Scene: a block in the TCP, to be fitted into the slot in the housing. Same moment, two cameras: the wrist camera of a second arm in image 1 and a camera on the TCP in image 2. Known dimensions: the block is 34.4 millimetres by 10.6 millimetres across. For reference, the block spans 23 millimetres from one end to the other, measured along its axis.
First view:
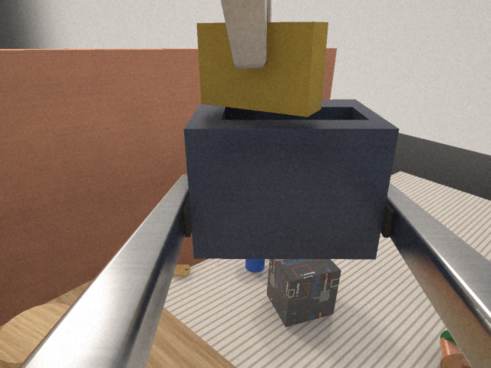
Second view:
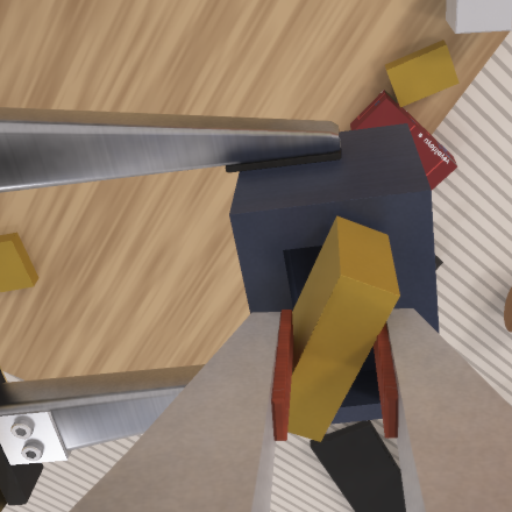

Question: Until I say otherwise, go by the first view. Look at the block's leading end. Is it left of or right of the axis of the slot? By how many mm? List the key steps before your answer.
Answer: Leading end at (258, 106), slot at (291, 112)
Gap along the axis ≈ 2.2 mm
Pushed straight in, it lands at (258, 113)
Its miss has a component of 32.9 px left
Scale that way ≈ 3.36 px/mm
Offset = 32.9 / 3.36 = 9.8 mm
So: Left, 9.8 mm
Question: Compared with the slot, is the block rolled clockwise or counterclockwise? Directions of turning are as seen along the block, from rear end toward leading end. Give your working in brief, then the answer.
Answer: Across its leading end, its midline runs from (211, 100) to (314, 113)
Matched to the slot, that would run from (200, 106) to (317, 106)
So it's rolled about 30° clockwise
So: Clockwise
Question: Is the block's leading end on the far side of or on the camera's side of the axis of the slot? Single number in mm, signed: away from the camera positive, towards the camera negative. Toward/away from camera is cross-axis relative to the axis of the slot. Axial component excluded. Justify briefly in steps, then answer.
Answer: The first view: leading end at (258, 106), slot at (291, 112)
The second view: leading end at (327, 297), slot at (338, 331)
Let g be the gap along the axis, d the offset away from the first view's camera, and s the offset to the right in the first view
s ≈ -9.8 mm
In the first view it looks 1.6 mm out along the axis: 0.97 g + 0.22 d + 0.01 s = 1.6
In the second view it looks -1.8 mm across the axis (right is positive): 1.0 d = -1.8
Solving: g = 2.2 mm, d = -1.8 mm
So: -1.8
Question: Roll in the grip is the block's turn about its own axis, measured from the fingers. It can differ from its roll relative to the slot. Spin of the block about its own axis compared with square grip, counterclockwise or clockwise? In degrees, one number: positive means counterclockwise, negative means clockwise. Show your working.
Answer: Across its leading end, its midline runs from (211, 100) to (314, 113)
Square in the fingers, that would run from (201, 105) to (318, 107)
So it's rolled about 24° clockwise
So: -24
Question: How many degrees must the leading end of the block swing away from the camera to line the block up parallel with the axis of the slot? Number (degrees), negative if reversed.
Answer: 0
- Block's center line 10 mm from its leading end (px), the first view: (259, 71)
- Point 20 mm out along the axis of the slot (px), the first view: (295, 41)
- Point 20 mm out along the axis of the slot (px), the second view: (341, 391)
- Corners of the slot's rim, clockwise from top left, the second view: (282, 250), (370, 239), (387, 402), (311, 410)
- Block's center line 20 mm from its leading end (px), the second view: (329, 355)
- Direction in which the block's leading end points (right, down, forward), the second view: [-0.01, -0.51, 0.86]
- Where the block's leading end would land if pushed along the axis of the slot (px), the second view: (327, 291)
